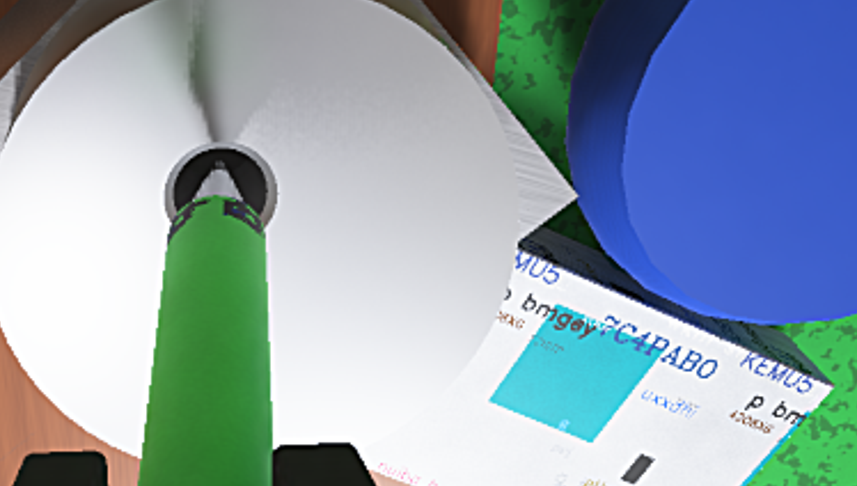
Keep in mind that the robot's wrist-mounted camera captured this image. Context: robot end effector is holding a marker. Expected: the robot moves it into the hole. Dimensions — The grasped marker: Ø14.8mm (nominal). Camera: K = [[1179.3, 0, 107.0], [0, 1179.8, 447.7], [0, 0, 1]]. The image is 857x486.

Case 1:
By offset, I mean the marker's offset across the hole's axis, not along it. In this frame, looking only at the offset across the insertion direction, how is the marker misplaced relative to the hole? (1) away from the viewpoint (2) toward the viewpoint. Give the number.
2

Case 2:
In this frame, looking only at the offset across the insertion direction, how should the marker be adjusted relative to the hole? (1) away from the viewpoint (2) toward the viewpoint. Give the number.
1

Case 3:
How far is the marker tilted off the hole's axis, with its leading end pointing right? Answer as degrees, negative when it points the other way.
3

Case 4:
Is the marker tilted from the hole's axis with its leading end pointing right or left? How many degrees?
Right, 3°

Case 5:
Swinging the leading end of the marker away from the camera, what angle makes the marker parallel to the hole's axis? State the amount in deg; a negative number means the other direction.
1
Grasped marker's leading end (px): (219, 165)
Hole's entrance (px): (220, 197)
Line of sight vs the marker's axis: 22°
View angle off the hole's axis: 21°
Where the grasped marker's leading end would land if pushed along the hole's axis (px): (219, 161)
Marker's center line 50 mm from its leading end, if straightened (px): (234, 293)
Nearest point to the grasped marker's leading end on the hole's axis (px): (220, 200)
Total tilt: 4°
